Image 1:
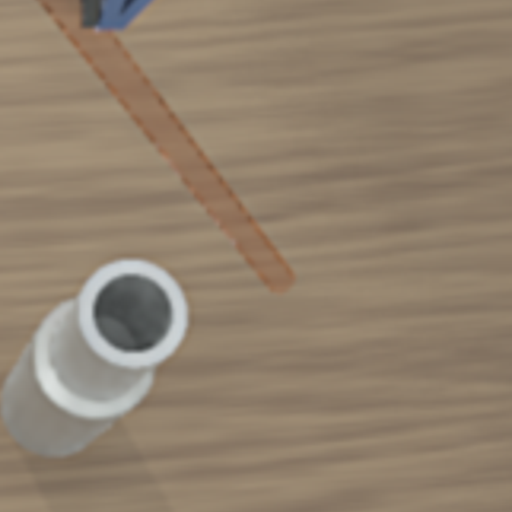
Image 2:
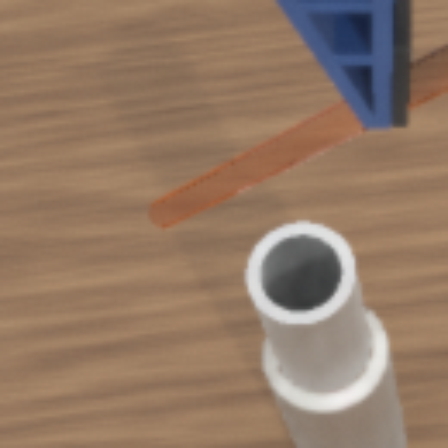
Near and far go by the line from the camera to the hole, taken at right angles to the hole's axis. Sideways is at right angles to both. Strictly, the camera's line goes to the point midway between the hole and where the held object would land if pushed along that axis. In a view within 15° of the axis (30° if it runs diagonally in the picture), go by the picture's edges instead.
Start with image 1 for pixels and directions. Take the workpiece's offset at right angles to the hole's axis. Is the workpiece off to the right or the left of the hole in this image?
The right

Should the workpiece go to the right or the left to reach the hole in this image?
The left

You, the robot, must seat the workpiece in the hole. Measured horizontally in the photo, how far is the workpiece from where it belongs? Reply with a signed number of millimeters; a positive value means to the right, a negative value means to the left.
+17.2 mm

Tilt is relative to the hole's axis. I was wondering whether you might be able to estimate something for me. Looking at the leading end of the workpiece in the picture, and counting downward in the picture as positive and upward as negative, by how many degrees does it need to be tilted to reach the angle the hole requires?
-11.8°

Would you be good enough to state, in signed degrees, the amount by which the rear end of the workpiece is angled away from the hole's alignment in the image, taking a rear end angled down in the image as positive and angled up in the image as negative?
-11.8°

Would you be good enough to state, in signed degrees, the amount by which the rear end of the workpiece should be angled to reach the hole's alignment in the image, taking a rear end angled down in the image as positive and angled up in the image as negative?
+11.8°

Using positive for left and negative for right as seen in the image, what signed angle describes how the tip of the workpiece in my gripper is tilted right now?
-34.1°

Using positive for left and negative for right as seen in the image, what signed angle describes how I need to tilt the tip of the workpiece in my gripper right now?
34.1°
